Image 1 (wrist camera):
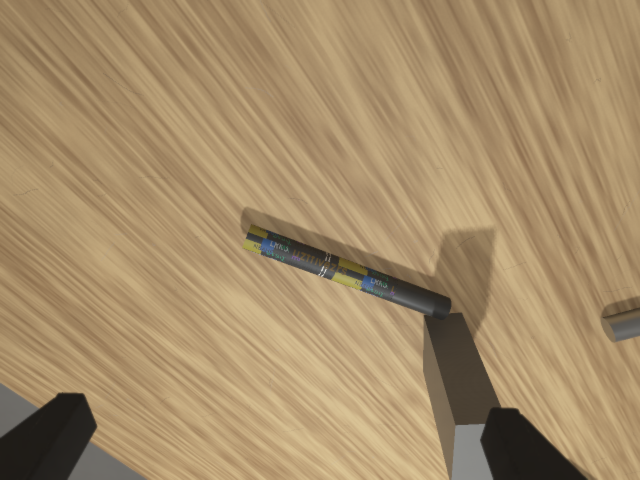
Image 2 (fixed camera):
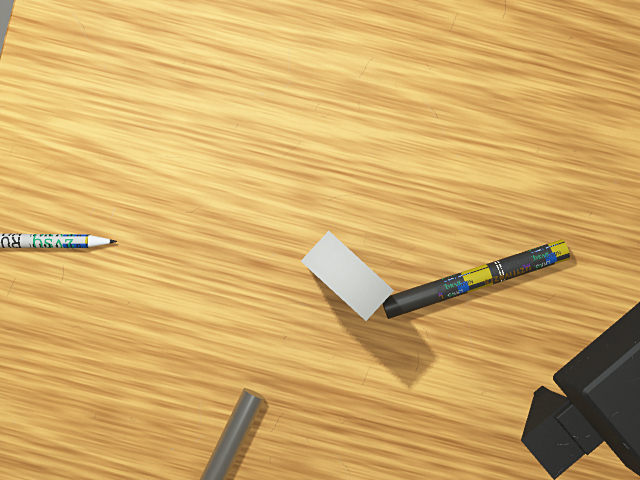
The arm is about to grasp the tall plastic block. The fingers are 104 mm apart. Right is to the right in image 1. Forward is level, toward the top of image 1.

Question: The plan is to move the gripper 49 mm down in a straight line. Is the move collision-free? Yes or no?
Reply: Yes
